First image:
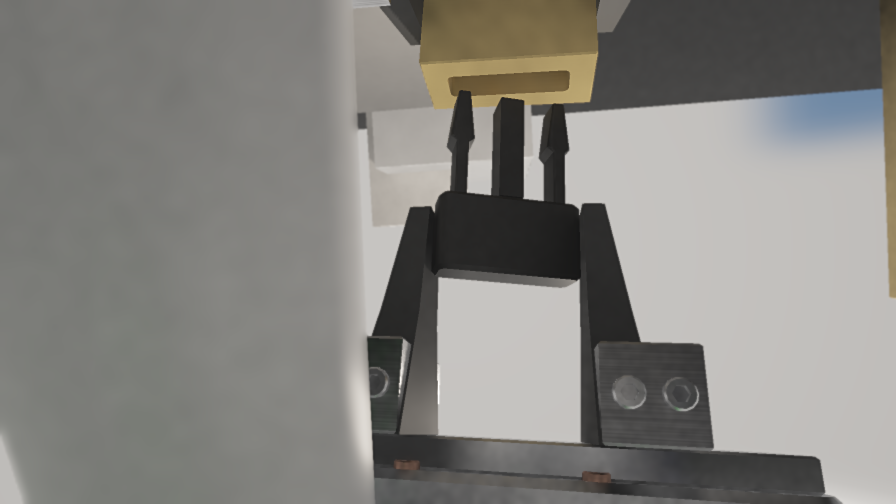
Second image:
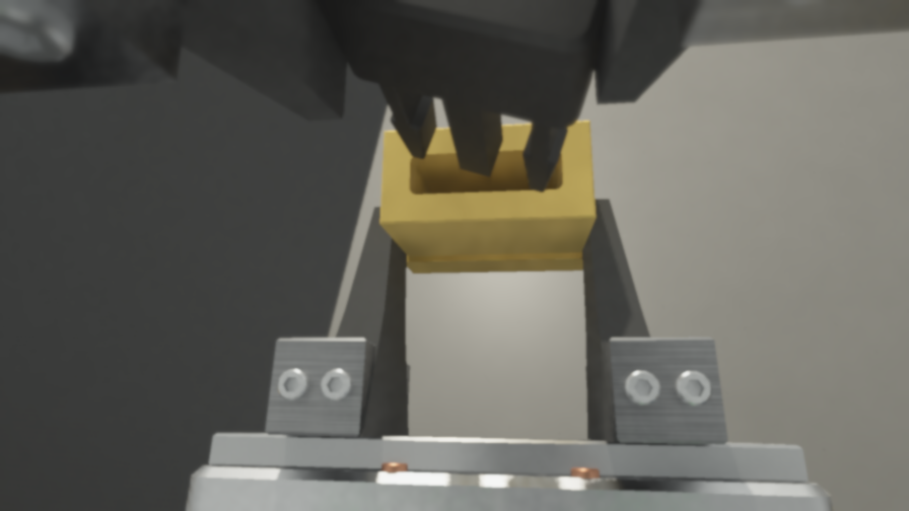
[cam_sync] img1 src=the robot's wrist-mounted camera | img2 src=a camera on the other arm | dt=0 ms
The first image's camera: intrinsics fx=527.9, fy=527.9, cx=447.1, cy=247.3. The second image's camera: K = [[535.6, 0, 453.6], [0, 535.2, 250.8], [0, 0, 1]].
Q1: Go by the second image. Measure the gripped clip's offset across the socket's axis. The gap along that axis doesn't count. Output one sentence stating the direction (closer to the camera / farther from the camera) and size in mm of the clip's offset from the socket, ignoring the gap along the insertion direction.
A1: The clip is 0.8 mm farther from the camera.
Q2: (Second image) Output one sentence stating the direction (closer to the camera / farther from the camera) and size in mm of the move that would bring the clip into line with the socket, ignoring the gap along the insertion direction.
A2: Move it 0.8 mm closer to the camera.
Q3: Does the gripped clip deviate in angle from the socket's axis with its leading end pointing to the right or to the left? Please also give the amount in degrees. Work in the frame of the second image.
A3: 0 deg
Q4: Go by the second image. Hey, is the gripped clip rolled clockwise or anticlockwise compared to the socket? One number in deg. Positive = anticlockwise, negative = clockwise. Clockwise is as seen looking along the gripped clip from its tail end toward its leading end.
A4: -19
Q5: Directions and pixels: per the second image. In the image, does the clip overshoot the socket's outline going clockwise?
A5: Yes.
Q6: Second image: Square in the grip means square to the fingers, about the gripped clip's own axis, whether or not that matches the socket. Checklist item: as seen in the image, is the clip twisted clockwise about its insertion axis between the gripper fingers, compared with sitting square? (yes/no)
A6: Yes
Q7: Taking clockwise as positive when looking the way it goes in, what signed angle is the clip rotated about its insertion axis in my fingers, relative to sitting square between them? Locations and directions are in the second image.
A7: 19°
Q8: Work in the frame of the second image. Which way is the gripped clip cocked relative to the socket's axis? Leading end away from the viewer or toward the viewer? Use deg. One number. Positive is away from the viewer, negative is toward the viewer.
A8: -1
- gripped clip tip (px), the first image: [508, 105]
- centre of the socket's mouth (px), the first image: [508, 84]
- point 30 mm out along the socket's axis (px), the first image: [506, 193]
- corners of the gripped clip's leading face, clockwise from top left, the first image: [459, 89], [564, 104], [553, 120], [453, 106]
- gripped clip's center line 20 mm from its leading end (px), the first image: [507, 178]
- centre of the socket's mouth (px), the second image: [484, 171]
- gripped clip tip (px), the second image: [482, 155]
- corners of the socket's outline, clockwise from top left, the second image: [410, 155], [561, 148], [563, 189], [409, 194]
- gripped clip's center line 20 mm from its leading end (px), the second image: [472, 98]
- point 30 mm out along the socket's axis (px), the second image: [469, 91]
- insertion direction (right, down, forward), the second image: [0.13, 0.24, 0.96]
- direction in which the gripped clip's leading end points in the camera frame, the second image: [0.12, 0.27, 0.96]
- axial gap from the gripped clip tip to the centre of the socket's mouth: 5.8 mm
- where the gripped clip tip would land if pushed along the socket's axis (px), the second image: [484, 168]
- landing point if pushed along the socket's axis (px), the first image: [508, 86]
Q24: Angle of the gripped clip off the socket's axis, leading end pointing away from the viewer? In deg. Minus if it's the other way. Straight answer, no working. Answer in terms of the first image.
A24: -1
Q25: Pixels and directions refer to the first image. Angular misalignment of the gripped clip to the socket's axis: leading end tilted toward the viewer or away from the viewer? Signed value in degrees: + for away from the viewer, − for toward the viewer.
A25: -1
